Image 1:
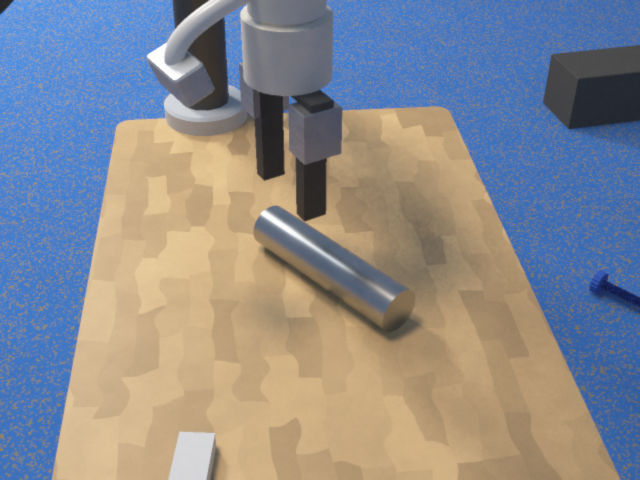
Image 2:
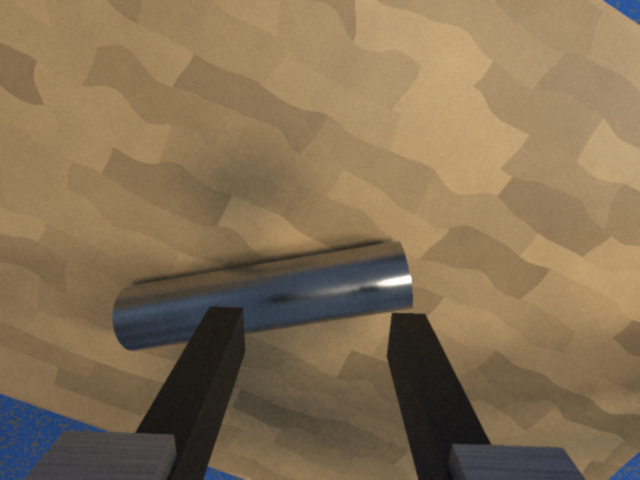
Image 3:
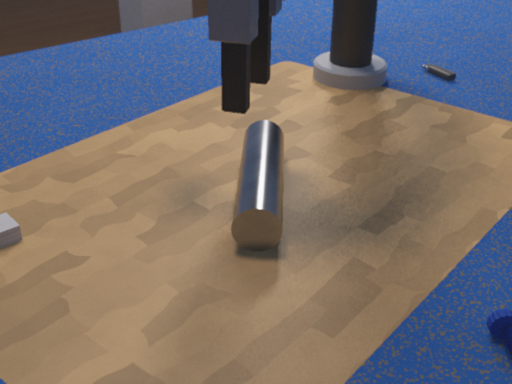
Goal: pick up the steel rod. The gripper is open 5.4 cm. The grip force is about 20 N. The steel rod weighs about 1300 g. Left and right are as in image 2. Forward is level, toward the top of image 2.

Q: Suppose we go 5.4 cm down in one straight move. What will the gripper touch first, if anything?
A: The steel rod
